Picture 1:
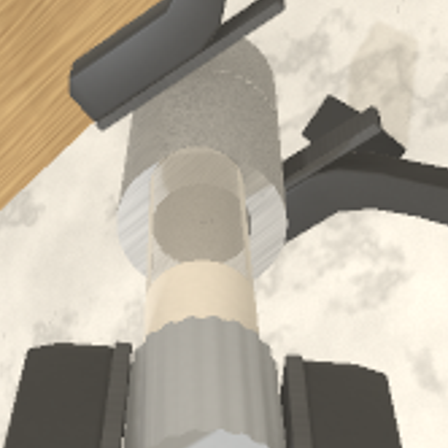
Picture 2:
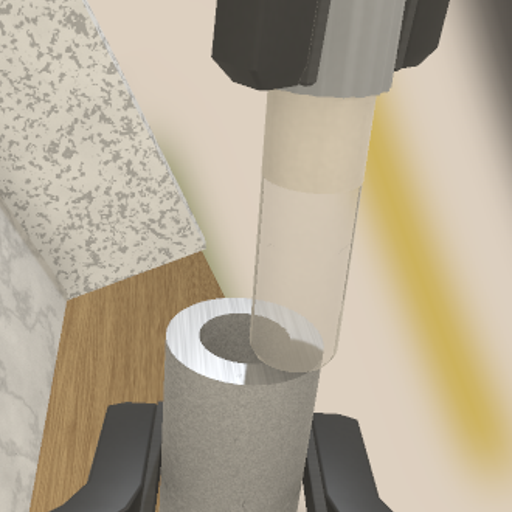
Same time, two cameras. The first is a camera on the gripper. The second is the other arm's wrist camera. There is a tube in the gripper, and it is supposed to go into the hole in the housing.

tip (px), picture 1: [196, 182]
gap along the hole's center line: 1.1 mm
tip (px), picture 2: [292, 348]
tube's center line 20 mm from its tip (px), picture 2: [309, 198]
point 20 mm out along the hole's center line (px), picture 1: [198, 334]
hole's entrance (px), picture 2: [245, 336]
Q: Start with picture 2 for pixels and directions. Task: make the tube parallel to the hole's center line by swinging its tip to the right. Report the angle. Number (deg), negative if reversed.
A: -1
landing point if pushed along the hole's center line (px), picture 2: [291, 356]
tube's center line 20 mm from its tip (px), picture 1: [200, 288]
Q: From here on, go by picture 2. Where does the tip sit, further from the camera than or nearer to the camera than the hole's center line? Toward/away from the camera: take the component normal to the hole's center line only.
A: nearer
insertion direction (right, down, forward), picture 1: [-0.01, -0.45, 0.89]
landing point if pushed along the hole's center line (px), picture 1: [196, 177]
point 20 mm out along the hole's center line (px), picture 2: [259, 191]
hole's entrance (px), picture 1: [201, 226]
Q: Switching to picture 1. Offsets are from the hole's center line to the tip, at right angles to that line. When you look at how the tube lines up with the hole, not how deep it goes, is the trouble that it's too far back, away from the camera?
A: No
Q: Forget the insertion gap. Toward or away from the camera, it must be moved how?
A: Away from the camera
